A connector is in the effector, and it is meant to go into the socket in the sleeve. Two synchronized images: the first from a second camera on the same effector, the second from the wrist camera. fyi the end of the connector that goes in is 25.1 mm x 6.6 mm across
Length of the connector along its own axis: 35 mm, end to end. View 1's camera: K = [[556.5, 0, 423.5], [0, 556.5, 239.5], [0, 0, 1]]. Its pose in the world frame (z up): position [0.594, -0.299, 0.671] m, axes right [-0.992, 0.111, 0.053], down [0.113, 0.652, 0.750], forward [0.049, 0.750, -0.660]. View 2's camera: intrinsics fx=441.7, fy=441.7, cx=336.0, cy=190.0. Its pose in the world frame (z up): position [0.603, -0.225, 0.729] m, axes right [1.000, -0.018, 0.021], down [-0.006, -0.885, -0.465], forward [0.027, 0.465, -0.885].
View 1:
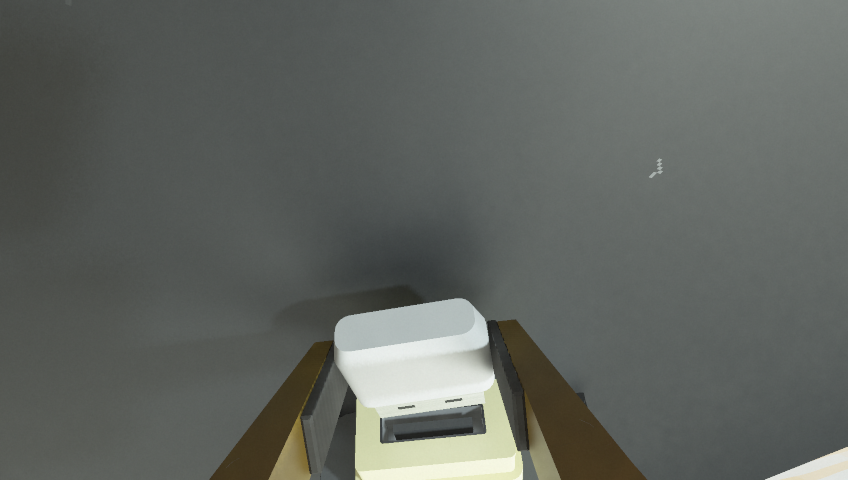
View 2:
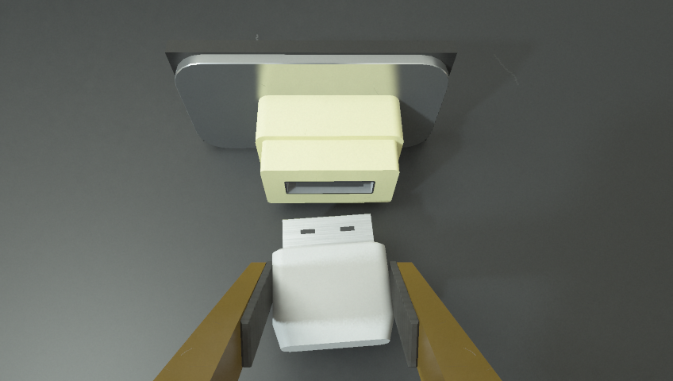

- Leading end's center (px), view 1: [431, 397]
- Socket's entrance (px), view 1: [432, 423]
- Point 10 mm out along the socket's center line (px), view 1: [428, 406]
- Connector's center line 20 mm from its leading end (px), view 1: [417, 359]
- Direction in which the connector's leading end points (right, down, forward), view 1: [0.17, 0.62, 0.76]
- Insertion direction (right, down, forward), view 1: [0.11, 0.65, 0.75]
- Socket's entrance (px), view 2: [329, 187]
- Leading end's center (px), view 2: [326, 221]
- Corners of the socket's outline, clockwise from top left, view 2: [286, 182], [373, 181], [371, 192], [287, 193]
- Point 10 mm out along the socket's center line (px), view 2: [330, 218]
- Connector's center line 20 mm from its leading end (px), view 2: [331, 288]
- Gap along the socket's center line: 10 mm
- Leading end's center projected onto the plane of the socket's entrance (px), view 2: [326, 190]
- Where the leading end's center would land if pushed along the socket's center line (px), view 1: [435, 415]

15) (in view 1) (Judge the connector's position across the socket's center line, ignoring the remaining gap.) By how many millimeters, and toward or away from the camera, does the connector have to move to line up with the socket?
2 mm toward the camera.

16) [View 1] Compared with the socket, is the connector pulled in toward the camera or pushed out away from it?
Pushed out

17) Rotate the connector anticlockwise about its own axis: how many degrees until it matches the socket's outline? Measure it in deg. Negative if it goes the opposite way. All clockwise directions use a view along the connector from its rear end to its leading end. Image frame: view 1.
-1

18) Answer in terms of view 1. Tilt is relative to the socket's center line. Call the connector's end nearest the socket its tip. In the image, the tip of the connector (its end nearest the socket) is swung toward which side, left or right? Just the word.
right

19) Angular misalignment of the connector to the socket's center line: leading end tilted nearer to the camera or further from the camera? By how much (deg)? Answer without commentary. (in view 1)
Further, 1°

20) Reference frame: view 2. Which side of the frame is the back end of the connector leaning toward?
Right

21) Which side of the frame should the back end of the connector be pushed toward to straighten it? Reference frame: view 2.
Left

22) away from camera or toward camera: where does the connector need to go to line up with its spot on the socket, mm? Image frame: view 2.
toward camera, 2 mm

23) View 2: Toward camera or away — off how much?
2 mm away from the camera.
